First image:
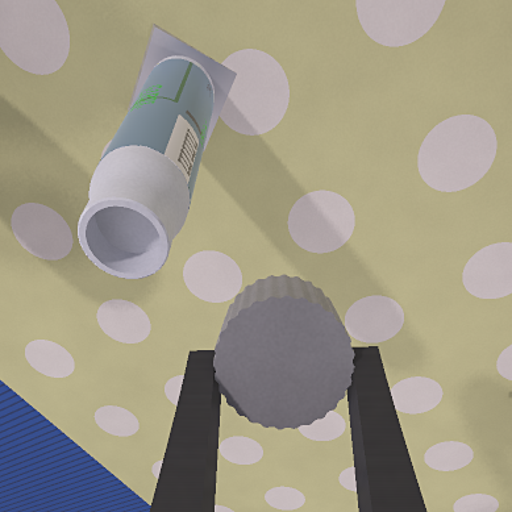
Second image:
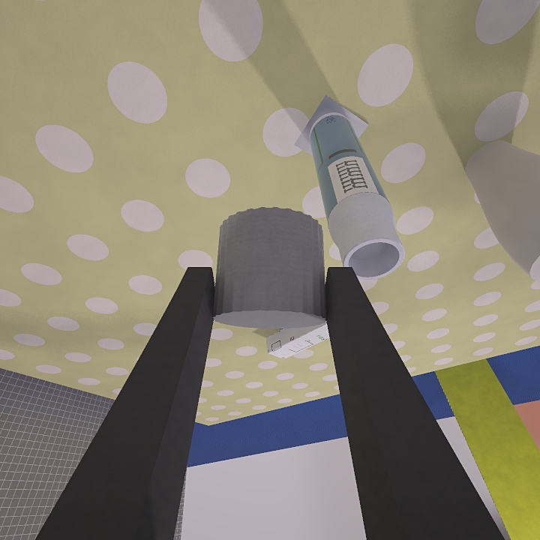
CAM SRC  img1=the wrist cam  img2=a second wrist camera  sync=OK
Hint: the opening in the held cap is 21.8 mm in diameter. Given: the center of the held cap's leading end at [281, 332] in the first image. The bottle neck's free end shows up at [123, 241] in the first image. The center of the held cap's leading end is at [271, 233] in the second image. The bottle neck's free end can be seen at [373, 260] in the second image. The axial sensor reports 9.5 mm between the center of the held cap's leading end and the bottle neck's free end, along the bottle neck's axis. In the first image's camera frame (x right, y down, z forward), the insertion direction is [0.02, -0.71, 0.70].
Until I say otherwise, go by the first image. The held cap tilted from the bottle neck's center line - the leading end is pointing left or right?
right
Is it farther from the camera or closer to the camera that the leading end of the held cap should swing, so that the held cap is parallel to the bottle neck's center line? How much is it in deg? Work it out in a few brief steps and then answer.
If it were straight, the held cap would be seen about 40° from end-on
It's seen about 16° from end-on
Its tail end leans 40 - 16 = 24° closer to the camera, so its leading end points farther from the camera
=> 24° closer
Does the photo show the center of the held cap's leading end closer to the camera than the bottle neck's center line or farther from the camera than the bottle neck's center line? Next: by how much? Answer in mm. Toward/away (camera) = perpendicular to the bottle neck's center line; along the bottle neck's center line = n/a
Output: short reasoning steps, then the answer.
The first image: leading end at [281, 332], bottle neck at [123, 241]
The second image: leading end at [271, 233], bottle neck at [373, 260]
Let g be the gap along the axis, d the offset away from the first image's camera, and s the offset to the right in the first image
s ≈ 38.6 mm
In the first image it looks 4.4 mm out along the axis: 0.55 g + 0.8 d - 0.24 s = 4.4
In the second image it looks -15.1 mm out along the axis: 0.75 g - 0.5 d - 0.44 s = -15.1
Solving: g = 9.5 mm, d = 10.5 mm
=> 10.5 mm farther
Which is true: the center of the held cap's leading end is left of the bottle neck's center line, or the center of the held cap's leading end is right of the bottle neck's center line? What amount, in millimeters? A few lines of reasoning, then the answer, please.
Leading end at [281, 332], bottle neck at [123, 241]
Gap along the axis ≈ 9.5 mm
Pushed straight on, it lands at [280, 308]
Its miss has a component of 165.1 px right
Scale that way ≈ 4.28 px/mm
Offset = 165.1 / 4.28 = 38.6 mm
=> 38.6 mm right
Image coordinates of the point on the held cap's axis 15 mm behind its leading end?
[282, 352]
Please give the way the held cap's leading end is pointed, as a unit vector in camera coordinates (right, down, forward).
[0.03, -0.36, 0.93]
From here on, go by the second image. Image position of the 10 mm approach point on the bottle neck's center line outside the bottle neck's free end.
[381, 283]
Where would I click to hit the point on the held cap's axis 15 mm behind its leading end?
[270, 287]
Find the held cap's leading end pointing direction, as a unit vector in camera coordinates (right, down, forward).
[0.02, -0.95, 0.32]
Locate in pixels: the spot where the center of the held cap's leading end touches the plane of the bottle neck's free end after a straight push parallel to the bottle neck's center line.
[271, 212]
